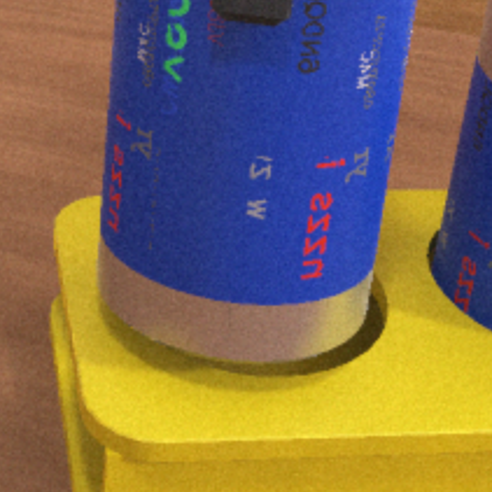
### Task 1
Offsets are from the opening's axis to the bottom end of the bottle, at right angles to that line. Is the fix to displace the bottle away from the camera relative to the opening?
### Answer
Yes
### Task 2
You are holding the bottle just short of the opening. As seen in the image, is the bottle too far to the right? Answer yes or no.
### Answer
No
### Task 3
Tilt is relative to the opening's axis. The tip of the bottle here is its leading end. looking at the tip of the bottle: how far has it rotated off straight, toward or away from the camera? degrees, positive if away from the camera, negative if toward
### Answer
-6°
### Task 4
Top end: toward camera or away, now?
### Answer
away
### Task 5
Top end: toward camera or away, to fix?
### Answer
toward
